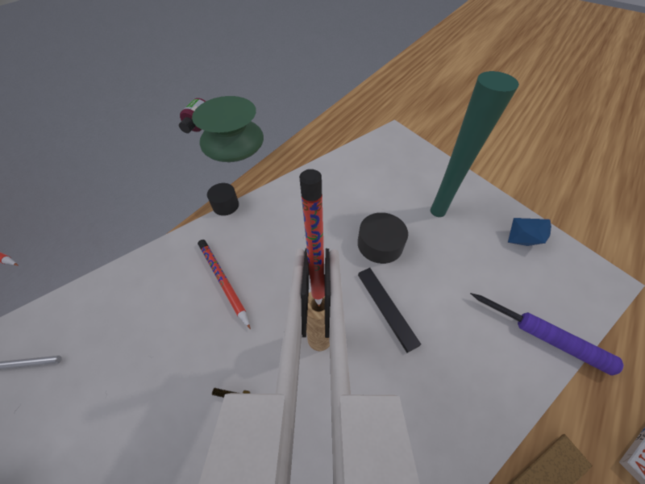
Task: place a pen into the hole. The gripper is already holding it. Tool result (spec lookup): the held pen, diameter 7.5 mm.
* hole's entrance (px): [318, 303]
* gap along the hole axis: 2.8 mm
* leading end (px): [319, 305]
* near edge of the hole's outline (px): [319, 311]
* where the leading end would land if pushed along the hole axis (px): [319, 307]
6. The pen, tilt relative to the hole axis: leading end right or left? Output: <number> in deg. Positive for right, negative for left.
1
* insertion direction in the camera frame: [0.00, 0.59, 0.81]
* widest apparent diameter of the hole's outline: 16 px
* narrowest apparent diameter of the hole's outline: 15 px
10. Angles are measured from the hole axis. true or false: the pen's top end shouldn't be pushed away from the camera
true
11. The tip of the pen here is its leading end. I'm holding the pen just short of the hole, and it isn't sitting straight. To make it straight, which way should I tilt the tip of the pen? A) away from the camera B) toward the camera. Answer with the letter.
A
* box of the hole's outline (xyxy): [310, 296, 326, 311]
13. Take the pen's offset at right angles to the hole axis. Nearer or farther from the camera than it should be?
nearer
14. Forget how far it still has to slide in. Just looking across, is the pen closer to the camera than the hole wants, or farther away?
closer
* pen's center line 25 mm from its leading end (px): [317, 284]
